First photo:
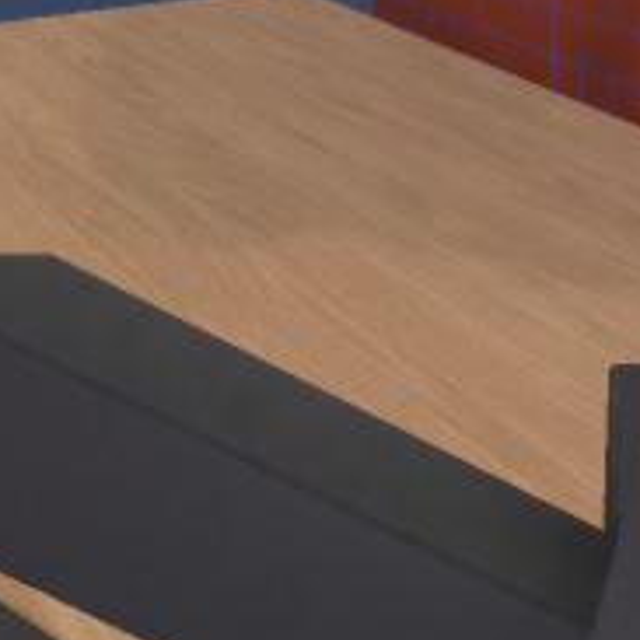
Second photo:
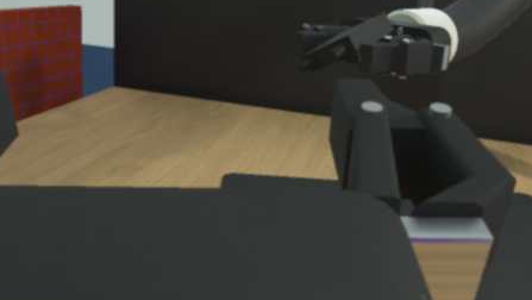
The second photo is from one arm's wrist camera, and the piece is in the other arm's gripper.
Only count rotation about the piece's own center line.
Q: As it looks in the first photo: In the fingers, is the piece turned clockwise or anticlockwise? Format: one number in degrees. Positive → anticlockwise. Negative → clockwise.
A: -26
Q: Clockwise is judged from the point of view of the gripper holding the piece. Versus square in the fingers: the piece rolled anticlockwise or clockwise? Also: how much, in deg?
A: 26 deg clockwise
